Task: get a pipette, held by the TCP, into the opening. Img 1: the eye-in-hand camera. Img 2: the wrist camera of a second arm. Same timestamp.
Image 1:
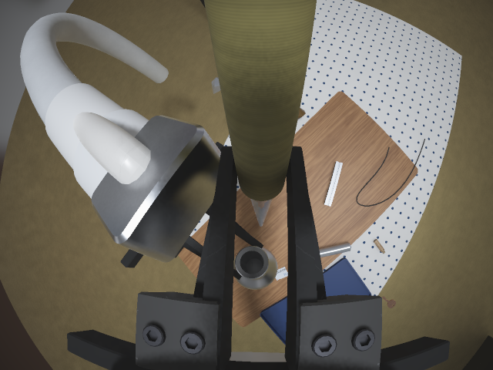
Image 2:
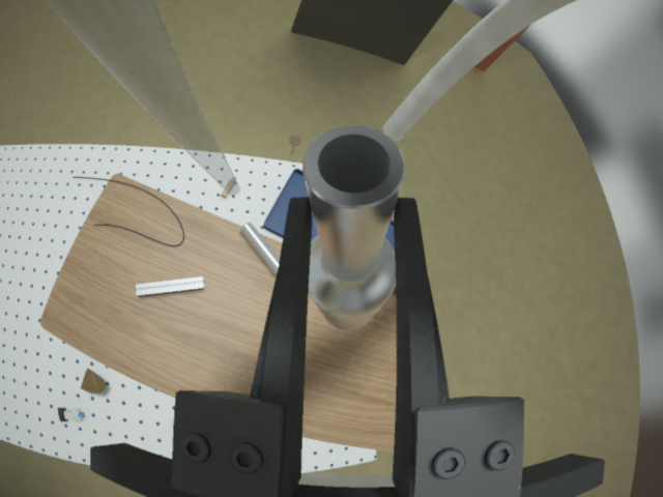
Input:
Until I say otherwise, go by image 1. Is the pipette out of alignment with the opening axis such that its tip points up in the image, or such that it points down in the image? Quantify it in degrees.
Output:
down, 2 degrees

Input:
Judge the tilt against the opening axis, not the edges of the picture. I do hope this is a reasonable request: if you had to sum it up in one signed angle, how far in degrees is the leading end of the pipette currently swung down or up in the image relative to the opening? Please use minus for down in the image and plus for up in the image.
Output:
-2°

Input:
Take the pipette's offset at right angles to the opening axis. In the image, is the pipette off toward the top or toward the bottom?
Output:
Top

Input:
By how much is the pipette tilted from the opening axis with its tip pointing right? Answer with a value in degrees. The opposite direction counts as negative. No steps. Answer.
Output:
0

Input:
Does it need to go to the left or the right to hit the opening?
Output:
left
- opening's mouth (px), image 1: (251, 262)
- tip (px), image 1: (260, 224)
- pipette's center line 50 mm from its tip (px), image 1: (261, 185)
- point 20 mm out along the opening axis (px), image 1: (250, 259)
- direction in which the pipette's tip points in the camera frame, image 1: [0.06, 0.42, 0.91]
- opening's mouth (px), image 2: (354, 161)
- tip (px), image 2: (234, 190)
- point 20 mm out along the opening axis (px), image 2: (356, 70)
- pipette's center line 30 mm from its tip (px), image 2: (130, 39)
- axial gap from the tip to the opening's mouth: 3.4 mm
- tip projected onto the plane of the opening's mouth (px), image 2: (240, 199)
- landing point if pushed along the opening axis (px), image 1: (260, 226)
